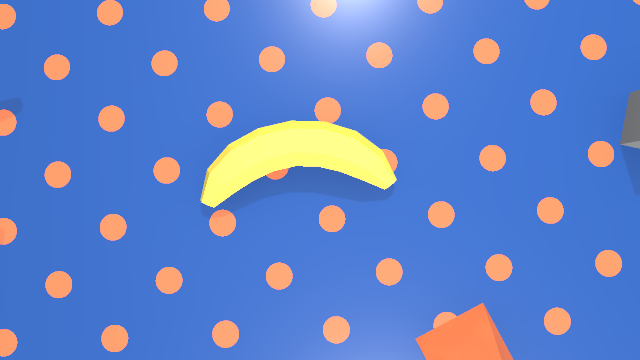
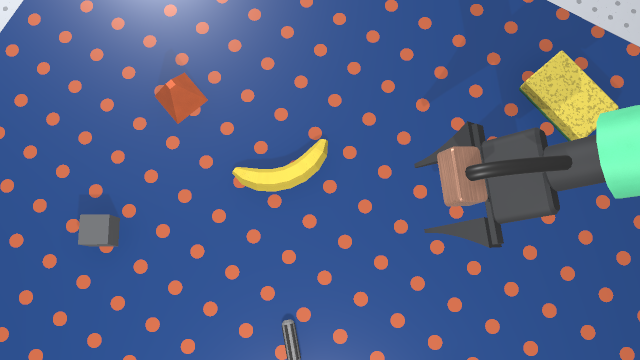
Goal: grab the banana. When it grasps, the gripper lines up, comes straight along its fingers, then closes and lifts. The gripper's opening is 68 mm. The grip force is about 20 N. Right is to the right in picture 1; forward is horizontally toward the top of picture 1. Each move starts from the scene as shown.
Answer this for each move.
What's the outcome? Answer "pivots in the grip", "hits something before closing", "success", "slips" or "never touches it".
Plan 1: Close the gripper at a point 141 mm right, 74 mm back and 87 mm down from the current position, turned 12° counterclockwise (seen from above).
success
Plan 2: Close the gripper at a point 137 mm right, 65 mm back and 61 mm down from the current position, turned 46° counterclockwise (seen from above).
never touches it
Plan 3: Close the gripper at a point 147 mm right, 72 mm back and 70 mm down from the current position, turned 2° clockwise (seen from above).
slips
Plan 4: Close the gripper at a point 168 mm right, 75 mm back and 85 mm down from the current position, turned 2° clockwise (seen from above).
success
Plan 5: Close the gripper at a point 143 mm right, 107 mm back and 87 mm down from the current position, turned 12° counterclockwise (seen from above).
hits something before closing
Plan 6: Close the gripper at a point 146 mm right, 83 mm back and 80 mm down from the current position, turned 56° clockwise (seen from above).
hits something before closing
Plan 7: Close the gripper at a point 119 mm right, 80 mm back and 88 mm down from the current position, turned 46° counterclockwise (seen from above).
success
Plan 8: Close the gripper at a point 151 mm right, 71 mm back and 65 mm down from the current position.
never touches it
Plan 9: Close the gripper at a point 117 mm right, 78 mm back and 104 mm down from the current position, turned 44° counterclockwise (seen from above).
hits something before closing
